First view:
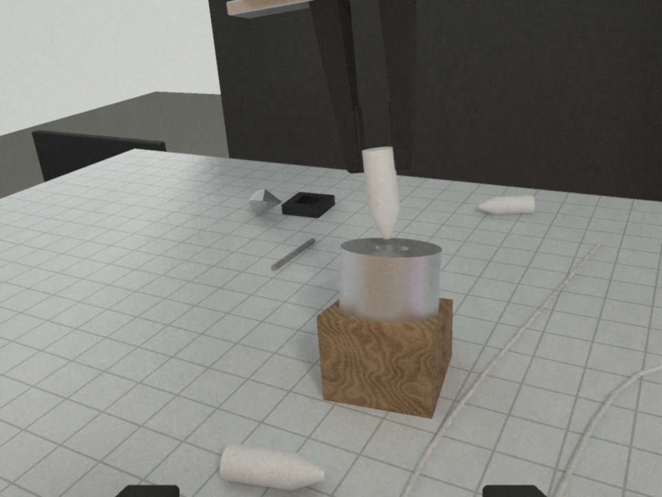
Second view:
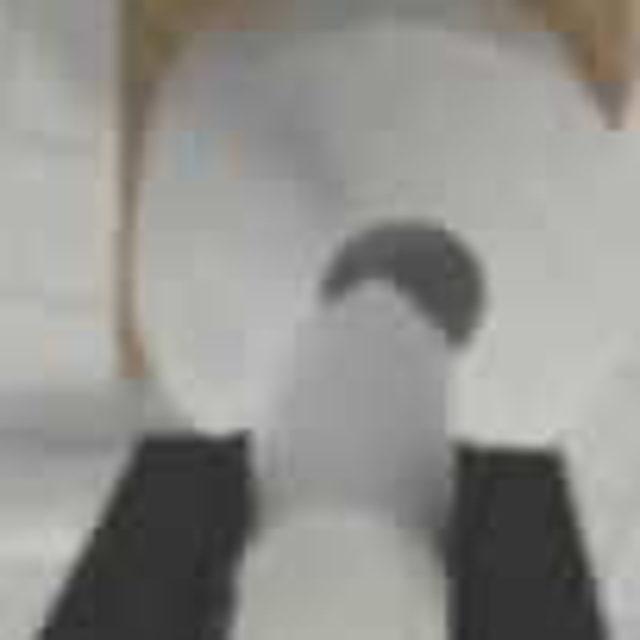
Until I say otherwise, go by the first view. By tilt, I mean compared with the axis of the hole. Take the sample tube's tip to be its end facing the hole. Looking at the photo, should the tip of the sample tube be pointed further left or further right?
It should be pointed further left.
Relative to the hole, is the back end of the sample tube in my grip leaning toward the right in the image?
No
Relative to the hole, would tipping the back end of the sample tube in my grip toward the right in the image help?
Yes
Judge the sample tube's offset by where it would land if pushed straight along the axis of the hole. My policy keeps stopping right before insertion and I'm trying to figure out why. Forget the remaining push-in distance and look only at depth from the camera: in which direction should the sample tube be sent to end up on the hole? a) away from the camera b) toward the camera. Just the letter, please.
b
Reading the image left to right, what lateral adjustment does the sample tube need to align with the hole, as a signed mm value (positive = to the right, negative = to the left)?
+2.4 mm
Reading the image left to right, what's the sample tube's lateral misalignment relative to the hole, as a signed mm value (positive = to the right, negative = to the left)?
-2.4 mm
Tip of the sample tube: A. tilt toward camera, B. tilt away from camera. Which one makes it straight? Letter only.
A
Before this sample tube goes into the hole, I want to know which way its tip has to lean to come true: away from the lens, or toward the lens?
Toward the lens
